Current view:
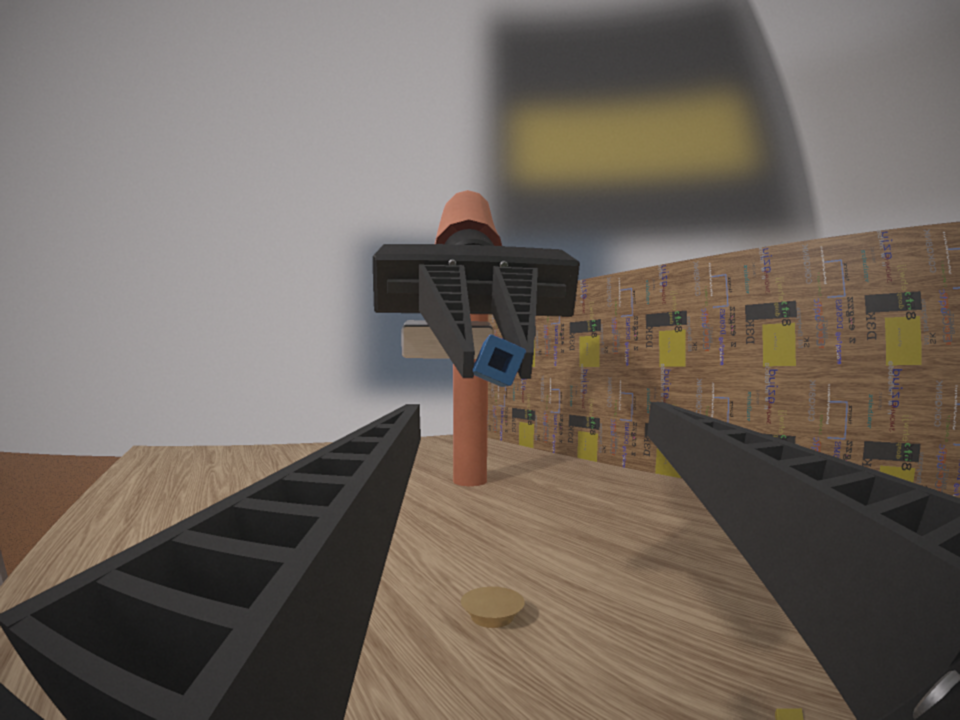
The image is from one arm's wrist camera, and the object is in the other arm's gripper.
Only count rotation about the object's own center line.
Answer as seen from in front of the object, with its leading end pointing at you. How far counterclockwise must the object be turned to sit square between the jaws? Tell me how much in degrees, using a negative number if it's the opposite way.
23
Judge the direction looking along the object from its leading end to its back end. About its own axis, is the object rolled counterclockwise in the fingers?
no
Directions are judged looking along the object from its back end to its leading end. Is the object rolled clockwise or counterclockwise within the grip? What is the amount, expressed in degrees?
23° counterclockwise
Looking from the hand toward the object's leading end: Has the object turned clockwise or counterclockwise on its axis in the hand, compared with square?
counterclockwise
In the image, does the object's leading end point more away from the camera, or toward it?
toward
